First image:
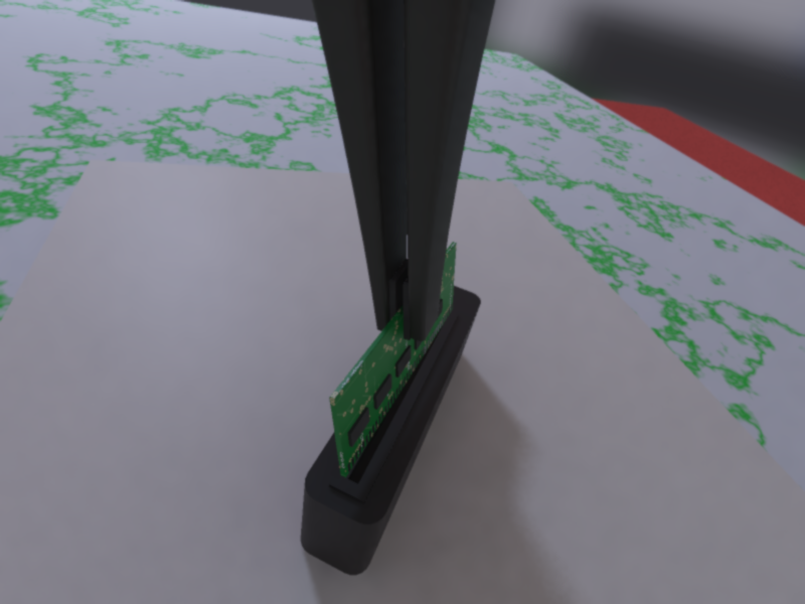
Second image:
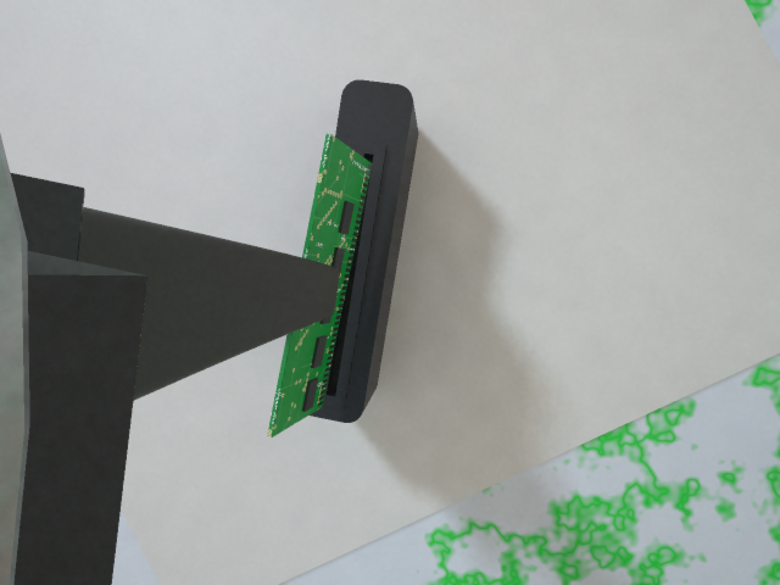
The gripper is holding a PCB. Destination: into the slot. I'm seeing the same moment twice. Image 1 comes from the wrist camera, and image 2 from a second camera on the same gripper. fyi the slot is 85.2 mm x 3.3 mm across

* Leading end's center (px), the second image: (344, 288)

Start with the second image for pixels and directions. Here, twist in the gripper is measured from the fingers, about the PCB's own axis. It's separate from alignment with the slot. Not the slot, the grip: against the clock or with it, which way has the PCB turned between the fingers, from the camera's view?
with

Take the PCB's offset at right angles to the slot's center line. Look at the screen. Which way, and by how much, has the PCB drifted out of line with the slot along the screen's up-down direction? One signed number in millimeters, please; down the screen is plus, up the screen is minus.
+3.7 mm

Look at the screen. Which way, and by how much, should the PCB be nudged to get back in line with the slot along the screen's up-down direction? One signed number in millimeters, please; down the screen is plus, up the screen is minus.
-3.7 mm
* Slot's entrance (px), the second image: (349, 276)
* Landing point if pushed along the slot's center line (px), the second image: (348, 287)

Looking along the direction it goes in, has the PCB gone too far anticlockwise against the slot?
No

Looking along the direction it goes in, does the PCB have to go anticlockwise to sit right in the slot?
Yes

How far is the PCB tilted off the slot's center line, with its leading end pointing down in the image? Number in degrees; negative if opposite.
1
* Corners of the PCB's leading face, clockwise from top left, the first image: (446, 312), (450, 313), (349, 472), (344, 470)

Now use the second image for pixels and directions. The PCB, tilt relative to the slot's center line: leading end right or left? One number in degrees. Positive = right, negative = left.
11

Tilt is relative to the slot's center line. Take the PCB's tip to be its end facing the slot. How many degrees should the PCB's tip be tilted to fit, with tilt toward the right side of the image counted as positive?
-11°
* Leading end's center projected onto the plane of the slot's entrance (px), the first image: (404, 388)
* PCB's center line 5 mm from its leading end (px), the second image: (338, 288)
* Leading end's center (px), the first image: (407, 376)
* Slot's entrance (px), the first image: (407, 381)
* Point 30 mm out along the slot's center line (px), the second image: (328, 278)
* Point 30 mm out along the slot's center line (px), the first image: (425, 319)
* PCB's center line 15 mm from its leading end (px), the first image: (407, 343)
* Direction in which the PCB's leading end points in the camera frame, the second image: [0.30, -0.03, 0.95]

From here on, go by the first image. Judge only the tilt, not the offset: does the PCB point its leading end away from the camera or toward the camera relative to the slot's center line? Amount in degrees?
Toward, 1 deg

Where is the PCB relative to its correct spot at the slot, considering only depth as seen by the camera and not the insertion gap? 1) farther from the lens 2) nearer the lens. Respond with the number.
2

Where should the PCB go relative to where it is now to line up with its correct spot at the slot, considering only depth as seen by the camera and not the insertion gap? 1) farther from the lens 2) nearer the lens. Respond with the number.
1
